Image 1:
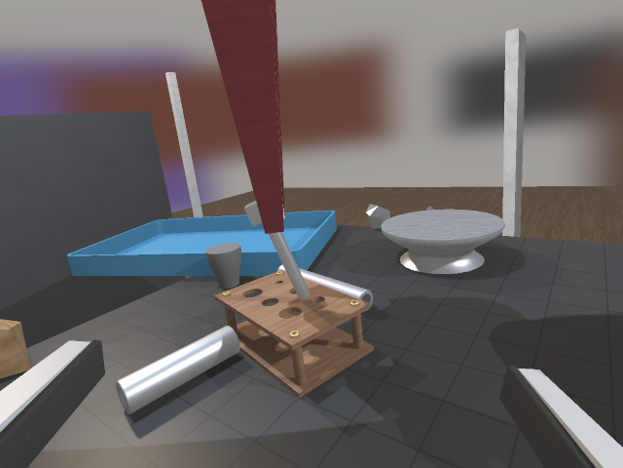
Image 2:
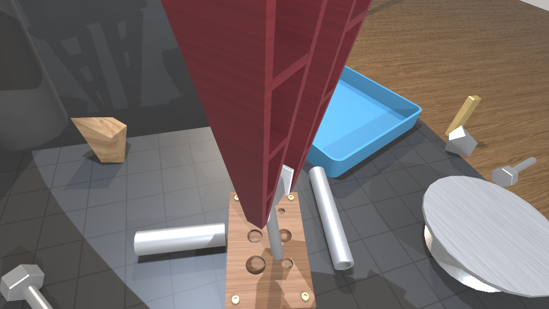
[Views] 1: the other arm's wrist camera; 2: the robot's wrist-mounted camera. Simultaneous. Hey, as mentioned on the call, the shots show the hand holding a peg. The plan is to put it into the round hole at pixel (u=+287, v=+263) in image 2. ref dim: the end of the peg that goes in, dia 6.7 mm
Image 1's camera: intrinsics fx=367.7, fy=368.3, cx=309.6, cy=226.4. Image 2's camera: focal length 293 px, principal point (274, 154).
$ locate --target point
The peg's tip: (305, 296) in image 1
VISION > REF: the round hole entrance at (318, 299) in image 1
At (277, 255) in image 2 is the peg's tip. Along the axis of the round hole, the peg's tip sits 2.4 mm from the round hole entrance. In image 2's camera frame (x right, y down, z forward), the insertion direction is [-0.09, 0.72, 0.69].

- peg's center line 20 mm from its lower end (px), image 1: (289, 264)
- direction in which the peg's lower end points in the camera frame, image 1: [0.40, 0.90, 0.18]
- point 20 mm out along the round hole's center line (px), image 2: (291, 247)
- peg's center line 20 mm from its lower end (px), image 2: (273, 232)
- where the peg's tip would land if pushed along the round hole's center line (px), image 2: (277, 257)
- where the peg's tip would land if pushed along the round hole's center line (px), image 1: (305, 300)

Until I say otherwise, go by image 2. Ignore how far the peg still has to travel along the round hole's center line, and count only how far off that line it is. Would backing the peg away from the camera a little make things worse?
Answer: Yes

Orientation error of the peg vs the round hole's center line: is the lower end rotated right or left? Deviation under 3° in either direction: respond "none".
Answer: right

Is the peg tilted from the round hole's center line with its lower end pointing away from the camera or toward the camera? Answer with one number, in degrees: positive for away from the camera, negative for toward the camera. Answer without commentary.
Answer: -9

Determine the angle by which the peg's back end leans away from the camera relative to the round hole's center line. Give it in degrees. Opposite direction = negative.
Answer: 9

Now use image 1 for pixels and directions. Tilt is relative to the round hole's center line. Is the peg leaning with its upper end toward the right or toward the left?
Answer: Its upper end is leaning toward the left.

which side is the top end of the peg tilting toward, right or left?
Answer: left

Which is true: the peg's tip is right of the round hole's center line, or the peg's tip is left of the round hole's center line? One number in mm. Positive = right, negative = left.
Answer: -7.1

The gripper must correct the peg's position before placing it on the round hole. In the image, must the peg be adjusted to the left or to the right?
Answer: To the right
